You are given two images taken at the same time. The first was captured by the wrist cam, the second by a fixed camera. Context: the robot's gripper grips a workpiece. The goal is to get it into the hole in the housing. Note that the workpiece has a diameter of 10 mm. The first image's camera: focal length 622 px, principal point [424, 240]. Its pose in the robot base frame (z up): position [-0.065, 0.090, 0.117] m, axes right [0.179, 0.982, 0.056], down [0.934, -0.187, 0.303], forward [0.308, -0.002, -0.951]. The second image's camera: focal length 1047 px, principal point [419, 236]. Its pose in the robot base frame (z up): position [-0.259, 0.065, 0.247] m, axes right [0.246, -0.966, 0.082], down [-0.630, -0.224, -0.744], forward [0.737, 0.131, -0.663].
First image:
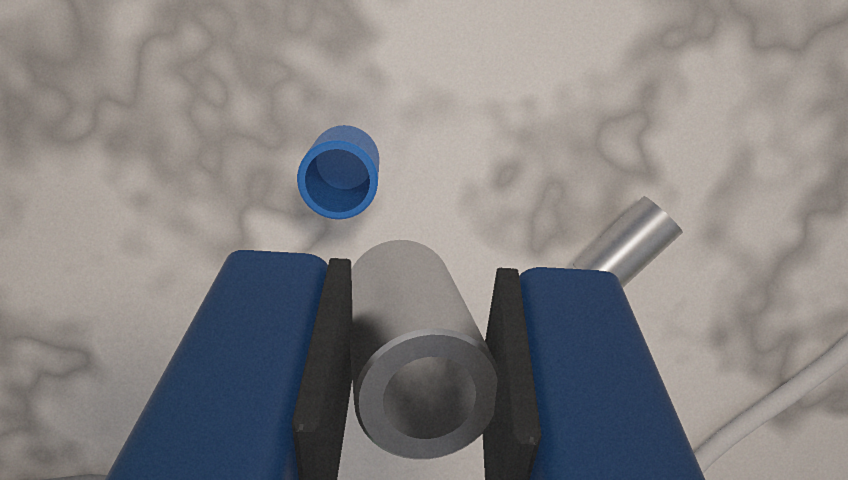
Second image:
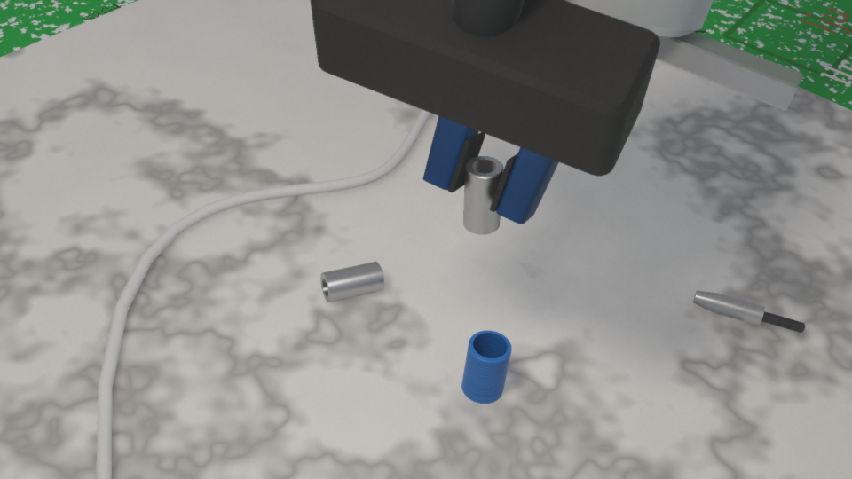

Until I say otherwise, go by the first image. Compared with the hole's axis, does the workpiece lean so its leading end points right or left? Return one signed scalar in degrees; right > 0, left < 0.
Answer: -5.2
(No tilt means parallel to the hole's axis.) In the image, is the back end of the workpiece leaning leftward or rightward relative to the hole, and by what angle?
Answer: Rightward, 5.2°
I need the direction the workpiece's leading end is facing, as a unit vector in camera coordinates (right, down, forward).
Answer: [-0.15, -0.31, 0.94]
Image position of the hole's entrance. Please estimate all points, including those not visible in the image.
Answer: [337, 181]
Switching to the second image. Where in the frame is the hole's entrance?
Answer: [490, 345]
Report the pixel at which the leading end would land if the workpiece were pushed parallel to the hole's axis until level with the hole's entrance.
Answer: [463, 331]
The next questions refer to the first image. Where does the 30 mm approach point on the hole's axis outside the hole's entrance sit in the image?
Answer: [317, 237]
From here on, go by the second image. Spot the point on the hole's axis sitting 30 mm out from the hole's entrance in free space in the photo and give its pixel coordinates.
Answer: [504, 272]
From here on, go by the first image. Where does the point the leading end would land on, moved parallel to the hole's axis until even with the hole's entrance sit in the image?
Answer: [394, 188]
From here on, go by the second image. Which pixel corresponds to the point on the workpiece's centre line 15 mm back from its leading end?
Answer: [483, 178]
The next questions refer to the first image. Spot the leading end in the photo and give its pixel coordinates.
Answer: [399, 289]
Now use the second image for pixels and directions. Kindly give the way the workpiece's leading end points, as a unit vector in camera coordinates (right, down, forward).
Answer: [0.00, 0.78, 0.63]
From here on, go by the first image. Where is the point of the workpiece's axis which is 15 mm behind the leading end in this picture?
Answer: [421, 369]
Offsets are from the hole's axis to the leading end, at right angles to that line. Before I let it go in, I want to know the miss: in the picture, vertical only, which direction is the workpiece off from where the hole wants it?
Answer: Down
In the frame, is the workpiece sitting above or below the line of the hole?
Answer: Below
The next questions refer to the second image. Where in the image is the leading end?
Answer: [481, 223]
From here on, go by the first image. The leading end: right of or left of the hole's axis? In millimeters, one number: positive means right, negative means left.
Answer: 9.0
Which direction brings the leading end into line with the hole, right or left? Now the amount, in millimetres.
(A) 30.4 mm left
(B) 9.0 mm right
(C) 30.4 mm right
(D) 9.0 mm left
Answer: D
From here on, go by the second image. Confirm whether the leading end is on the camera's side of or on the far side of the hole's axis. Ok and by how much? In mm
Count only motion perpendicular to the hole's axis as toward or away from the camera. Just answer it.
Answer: far side, 3.5 mm
